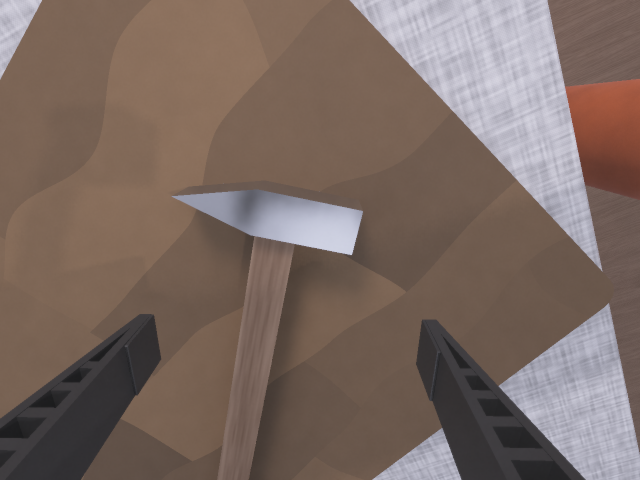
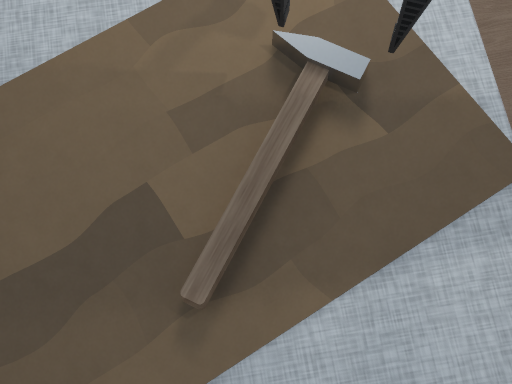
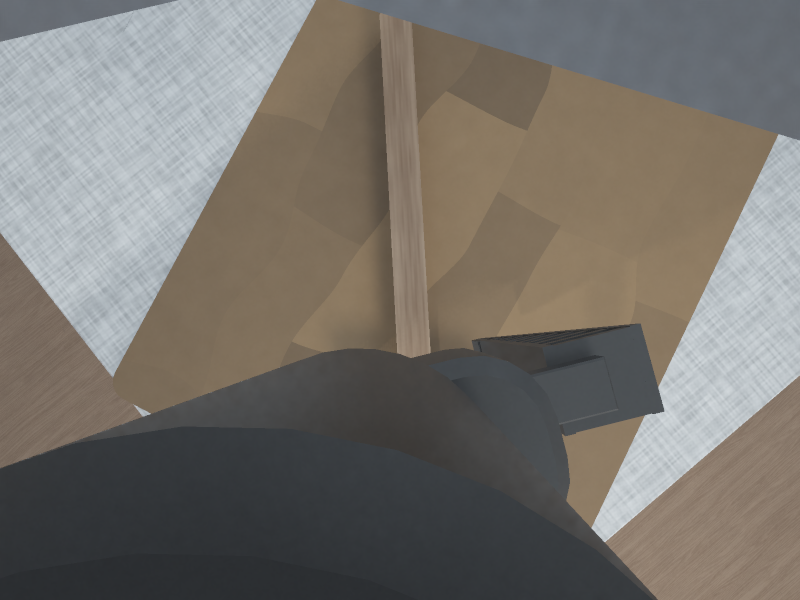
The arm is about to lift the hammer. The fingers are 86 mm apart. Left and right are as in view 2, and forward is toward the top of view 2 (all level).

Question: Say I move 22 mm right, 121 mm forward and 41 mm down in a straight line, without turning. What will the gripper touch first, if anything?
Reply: Nothing
